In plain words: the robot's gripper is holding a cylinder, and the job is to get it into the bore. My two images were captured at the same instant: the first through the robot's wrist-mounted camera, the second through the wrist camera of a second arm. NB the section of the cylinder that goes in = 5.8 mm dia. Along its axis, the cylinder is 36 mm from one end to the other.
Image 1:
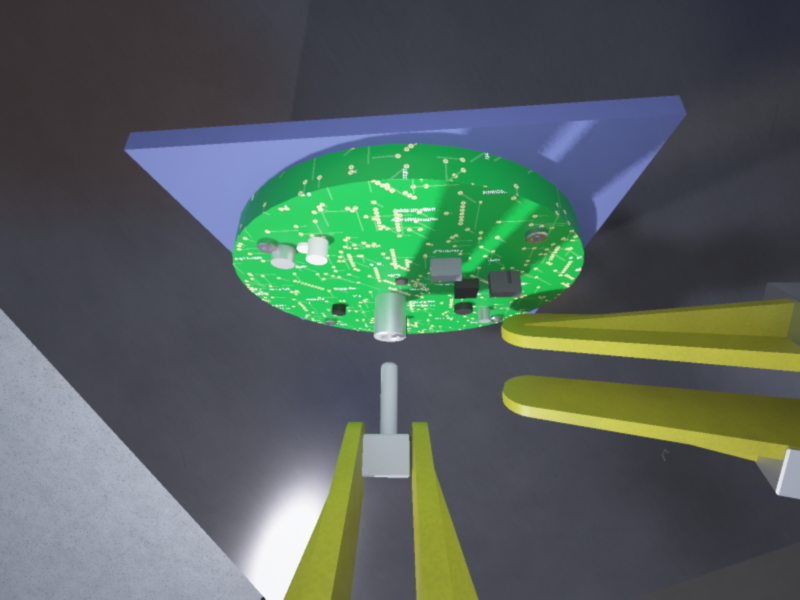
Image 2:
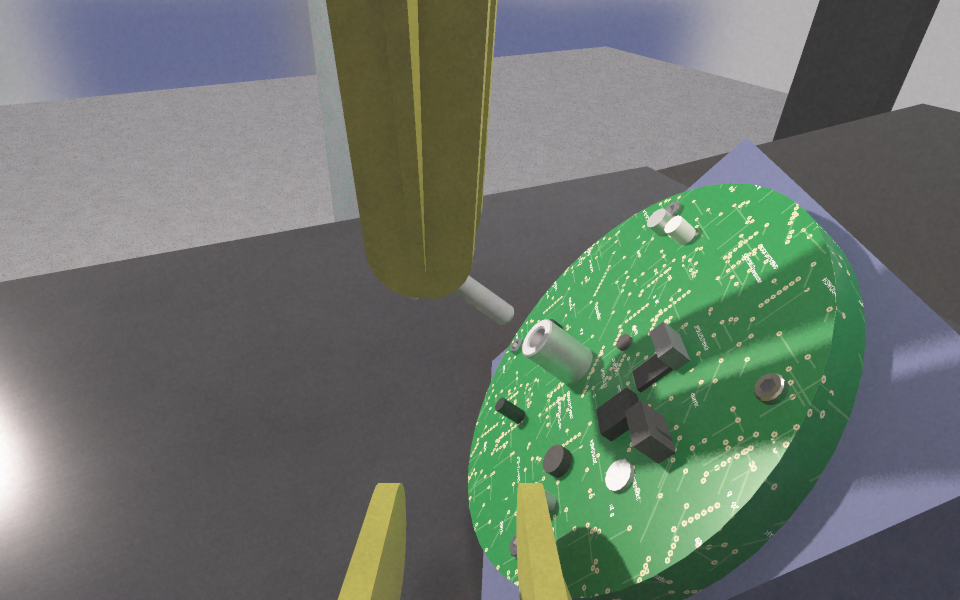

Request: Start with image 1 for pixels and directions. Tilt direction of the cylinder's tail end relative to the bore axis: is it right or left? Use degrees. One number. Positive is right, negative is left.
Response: 0
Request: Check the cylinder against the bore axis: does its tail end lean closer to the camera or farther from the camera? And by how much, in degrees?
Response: 0°
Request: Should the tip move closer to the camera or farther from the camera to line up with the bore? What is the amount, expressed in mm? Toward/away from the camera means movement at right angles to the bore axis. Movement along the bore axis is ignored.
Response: 0 mm
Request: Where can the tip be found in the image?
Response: [389, 363]
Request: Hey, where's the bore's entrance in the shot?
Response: [389, 337]
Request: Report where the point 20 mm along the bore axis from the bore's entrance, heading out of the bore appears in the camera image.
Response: [388, 392]
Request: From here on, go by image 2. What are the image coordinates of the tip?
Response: [508, 317]
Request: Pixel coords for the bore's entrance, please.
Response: [535, 337]
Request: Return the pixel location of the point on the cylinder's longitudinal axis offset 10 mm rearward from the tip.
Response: [479, 297]
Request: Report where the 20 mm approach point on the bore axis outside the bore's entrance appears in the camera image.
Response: [478, 296]
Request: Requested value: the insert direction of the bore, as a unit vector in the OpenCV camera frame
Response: [0.77, 0.55, 0.32]
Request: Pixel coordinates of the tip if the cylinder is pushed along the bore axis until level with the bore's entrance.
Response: [536, 336]
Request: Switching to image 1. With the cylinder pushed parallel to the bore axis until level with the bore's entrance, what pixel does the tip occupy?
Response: [389, 337]
